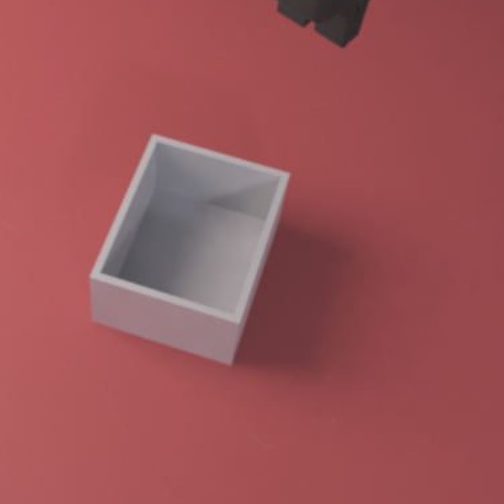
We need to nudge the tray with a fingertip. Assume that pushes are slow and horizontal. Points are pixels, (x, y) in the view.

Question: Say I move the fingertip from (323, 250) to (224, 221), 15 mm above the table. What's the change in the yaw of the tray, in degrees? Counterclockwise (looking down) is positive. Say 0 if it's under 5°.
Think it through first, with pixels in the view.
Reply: In the view, it goes mostly left.
The center of mass is at (190, 252).
The push's line passes above the center of mass.
Pushing left, above the center of mass, turns it counterclockwise.
Answer: 24
